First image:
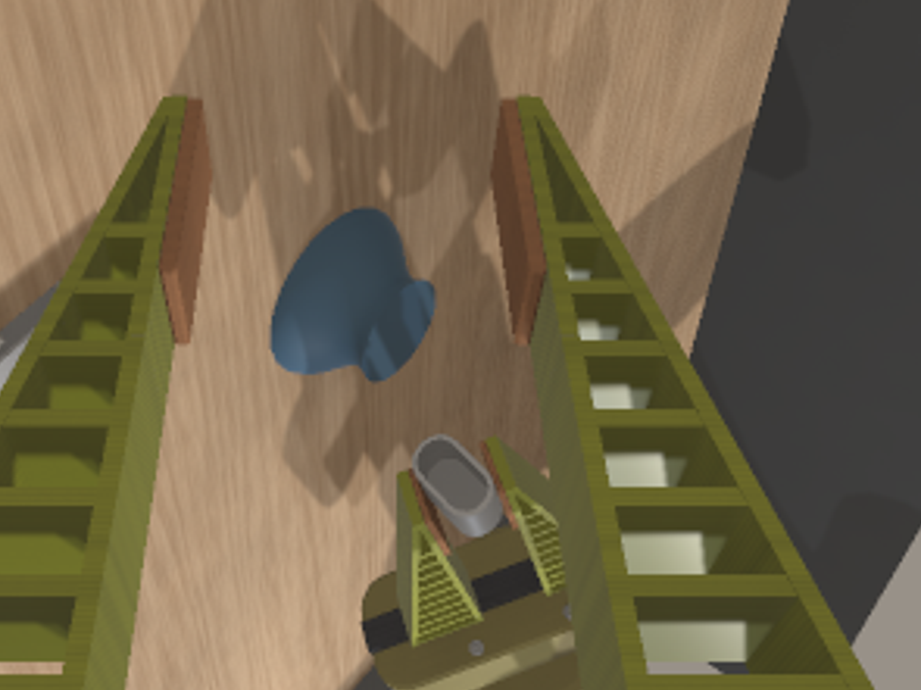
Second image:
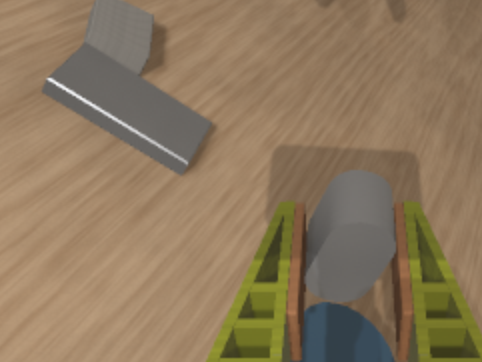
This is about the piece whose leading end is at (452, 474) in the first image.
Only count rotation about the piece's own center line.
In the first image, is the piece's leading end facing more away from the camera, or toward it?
Toward
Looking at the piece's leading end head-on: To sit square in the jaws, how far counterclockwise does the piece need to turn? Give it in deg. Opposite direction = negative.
-24
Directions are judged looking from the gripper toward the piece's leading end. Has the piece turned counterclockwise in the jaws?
No
